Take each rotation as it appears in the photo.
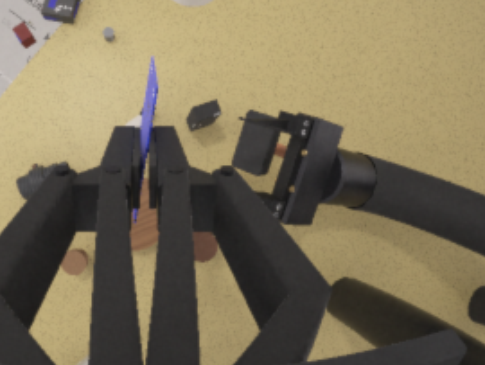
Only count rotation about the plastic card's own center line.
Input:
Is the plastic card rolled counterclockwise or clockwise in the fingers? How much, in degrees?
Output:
9° clockwise
